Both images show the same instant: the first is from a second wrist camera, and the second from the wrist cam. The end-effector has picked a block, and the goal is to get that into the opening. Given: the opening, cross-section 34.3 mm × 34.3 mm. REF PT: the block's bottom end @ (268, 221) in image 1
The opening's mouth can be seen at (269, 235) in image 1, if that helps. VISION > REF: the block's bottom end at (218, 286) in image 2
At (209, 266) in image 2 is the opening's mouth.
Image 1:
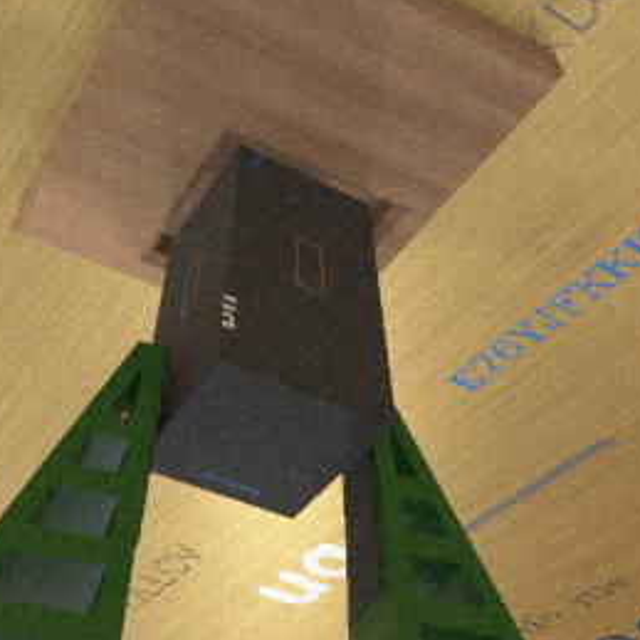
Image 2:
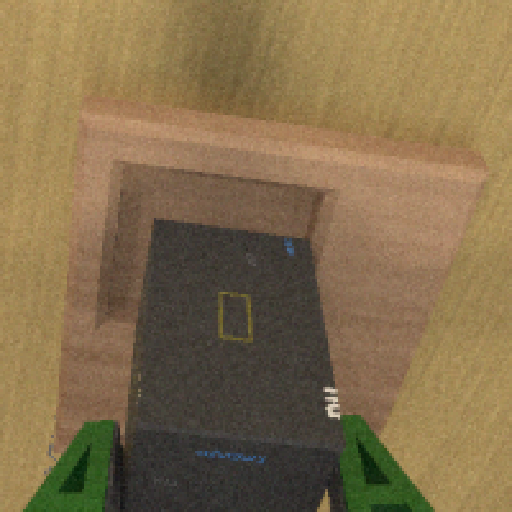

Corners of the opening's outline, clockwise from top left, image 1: (231, 138), (395, 211), (302, 317), (150, 257)
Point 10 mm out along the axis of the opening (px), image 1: (267, 275)
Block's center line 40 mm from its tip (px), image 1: (260, 416)
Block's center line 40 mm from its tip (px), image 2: (222, 472)
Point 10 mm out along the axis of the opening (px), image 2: (209, 303)
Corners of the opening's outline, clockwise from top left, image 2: (122, 171), (326, 199), (283, 348), (104, 327)
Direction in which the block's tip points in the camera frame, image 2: [-0.01, -0.60, 0.80]
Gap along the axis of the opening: 1 mm
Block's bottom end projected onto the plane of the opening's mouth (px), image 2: (218, 284)
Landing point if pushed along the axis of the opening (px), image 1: (268, 218)
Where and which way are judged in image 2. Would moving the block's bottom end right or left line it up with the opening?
Left
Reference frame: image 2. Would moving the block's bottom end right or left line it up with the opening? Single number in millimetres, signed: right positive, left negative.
-2
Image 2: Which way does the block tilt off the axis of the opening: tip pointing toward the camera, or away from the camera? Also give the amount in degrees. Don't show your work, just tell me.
Toward, 2°
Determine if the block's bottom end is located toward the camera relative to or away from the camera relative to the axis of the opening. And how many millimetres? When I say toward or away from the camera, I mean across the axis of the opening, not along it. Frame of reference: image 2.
Away, 4 mm
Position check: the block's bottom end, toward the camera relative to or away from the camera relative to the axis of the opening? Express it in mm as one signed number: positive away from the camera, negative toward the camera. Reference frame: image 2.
4
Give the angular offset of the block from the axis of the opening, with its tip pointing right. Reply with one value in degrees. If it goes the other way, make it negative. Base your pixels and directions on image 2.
0
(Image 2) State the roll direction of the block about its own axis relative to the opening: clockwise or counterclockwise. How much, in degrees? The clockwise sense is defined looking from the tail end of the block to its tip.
Clockwise, 1°
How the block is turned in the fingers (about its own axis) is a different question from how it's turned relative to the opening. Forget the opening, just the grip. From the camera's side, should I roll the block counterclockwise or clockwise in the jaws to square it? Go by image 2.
counterclockwise
